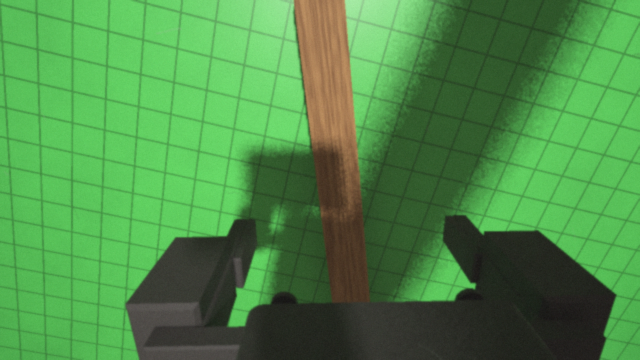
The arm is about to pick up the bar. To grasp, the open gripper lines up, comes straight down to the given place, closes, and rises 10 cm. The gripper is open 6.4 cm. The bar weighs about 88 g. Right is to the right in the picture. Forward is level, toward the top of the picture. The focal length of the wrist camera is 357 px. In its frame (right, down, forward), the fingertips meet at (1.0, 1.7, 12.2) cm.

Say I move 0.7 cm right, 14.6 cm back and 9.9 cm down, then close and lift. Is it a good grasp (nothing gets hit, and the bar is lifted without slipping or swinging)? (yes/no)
yes
